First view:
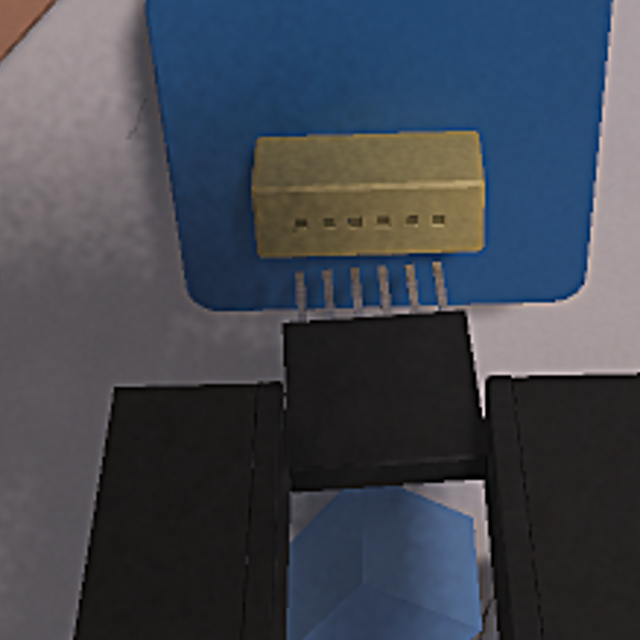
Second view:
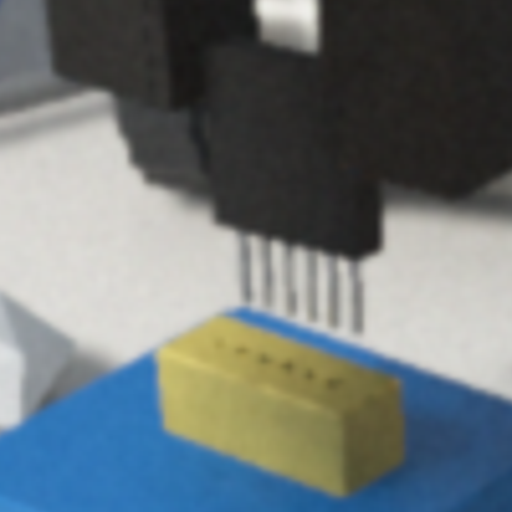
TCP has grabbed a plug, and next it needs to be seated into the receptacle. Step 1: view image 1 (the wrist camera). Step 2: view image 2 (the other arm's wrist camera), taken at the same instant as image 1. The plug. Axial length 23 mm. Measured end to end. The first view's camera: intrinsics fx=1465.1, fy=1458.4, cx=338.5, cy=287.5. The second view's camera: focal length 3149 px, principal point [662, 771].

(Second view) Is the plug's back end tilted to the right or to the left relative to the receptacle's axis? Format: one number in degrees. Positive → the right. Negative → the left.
1
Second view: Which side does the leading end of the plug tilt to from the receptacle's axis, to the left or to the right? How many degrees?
left, 1°
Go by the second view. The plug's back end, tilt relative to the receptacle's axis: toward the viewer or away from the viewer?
away
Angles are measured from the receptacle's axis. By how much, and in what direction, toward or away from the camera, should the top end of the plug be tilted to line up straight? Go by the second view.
6° toward the camera
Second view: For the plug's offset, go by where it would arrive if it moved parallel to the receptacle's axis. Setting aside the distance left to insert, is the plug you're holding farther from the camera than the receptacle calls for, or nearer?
Farther
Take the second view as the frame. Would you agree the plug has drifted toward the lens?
No
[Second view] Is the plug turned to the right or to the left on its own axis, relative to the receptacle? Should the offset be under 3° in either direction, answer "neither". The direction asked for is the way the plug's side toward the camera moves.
neither
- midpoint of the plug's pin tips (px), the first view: [368, 269]
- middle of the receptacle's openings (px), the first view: [369, 222]
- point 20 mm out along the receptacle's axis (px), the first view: [372, 376]
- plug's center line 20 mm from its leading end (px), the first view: [386, 443]
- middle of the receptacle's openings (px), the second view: [277, 362]
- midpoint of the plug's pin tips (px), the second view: [301, 318]
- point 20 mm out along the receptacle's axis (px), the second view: [261, 147]
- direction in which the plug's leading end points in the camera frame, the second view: [-0.01, 0.88, 0.48]
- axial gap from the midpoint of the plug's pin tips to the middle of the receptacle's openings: 3 mm
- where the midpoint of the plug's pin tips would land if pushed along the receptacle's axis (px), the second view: [303, 348]
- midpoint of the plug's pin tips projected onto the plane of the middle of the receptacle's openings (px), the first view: [367, 249]
